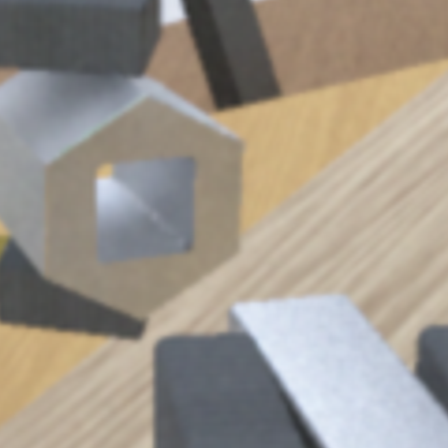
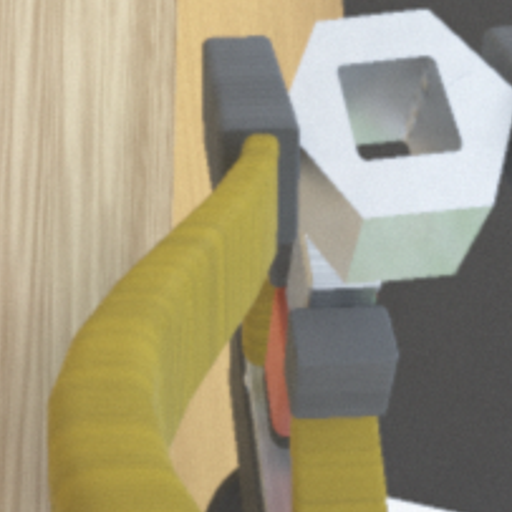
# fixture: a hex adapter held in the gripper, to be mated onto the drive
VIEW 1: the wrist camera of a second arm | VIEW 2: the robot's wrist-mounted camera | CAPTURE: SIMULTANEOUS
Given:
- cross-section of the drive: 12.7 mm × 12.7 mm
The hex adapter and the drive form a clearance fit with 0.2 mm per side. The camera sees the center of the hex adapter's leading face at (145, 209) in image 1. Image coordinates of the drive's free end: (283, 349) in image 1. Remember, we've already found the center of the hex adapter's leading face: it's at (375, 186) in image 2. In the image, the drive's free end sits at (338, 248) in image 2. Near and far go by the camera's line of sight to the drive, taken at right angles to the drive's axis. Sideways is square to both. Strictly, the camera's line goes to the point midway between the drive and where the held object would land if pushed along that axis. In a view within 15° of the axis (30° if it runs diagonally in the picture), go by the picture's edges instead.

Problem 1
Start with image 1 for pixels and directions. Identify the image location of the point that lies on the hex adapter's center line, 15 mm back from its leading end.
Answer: (102, 170)

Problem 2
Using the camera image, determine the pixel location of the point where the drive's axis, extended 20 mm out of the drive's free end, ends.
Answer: (221, 261)

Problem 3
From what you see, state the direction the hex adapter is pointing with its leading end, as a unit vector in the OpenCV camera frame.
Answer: [0.23, 0.24, -0.94]

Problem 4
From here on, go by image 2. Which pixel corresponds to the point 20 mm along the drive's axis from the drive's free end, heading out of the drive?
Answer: (350, 194)

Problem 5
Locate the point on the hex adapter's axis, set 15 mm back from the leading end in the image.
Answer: (386, 146)

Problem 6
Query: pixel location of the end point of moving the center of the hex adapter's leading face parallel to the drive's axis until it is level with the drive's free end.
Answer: (351, 279)

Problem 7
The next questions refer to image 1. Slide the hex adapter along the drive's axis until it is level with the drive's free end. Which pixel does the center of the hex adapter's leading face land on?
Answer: (233, 345)

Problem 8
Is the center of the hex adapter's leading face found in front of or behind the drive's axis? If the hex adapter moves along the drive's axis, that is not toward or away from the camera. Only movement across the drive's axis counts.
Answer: In front

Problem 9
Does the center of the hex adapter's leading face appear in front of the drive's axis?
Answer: Yes

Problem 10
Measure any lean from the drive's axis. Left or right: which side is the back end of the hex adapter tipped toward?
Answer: Left

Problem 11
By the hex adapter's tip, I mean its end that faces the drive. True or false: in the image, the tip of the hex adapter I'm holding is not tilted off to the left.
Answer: True
